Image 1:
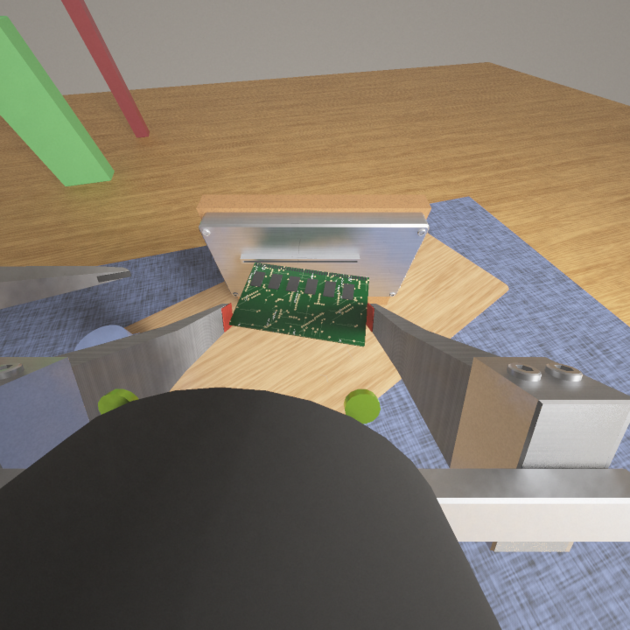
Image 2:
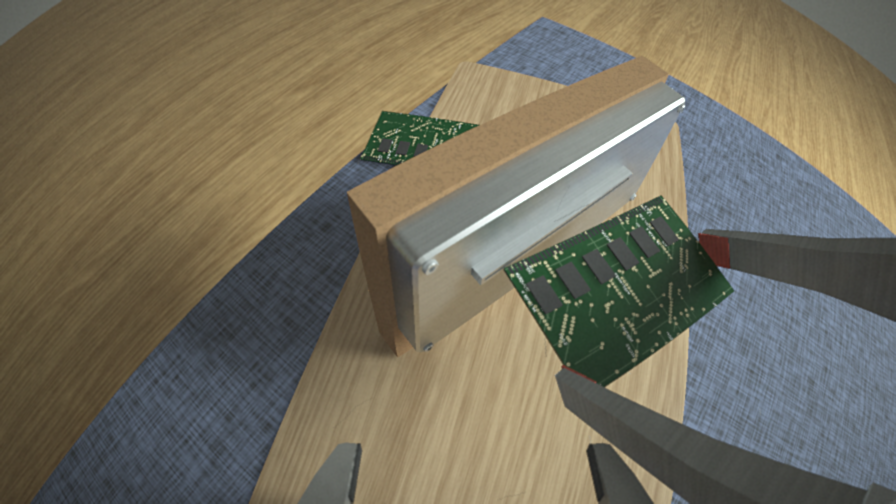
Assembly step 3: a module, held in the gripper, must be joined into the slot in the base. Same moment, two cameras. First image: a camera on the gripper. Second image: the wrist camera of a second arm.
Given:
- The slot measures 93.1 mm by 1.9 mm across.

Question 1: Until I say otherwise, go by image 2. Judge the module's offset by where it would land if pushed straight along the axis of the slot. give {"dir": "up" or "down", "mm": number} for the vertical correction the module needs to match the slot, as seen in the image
{"dir": "down", "mm": 5.8}
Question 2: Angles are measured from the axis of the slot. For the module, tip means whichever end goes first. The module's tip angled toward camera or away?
away
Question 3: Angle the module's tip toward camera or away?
toward
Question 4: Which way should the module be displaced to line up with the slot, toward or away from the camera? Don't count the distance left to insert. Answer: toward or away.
toward
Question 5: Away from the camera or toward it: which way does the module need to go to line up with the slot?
toward
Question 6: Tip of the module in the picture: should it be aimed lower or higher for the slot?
lower
